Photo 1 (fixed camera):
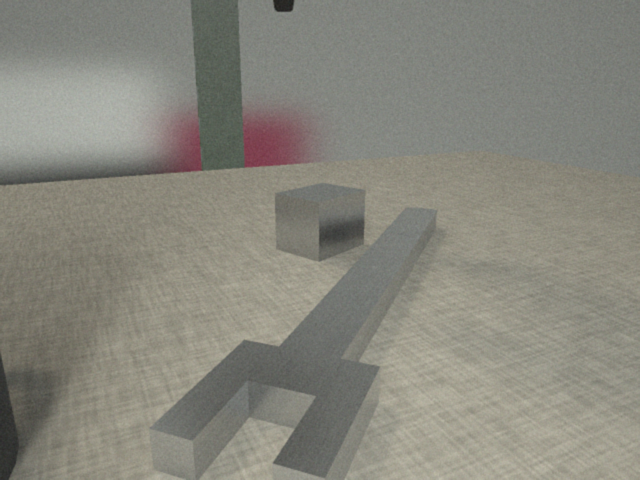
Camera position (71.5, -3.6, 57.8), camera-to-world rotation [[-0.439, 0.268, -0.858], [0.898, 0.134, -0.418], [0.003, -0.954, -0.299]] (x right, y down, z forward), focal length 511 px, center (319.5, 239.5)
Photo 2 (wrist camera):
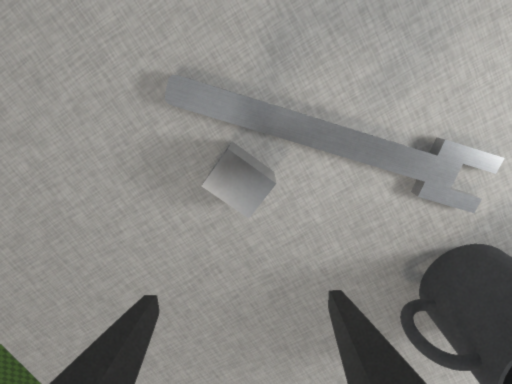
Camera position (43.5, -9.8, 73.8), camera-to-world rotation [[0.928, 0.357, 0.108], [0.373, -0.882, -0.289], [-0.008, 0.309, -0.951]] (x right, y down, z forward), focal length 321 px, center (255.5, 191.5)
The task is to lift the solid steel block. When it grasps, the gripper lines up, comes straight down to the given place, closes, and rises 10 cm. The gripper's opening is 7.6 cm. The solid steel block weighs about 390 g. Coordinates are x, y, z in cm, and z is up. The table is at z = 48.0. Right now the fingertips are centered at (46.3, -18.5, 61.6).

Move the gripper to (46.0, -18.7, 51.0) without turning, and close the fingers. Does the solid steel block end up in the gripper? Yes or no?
No
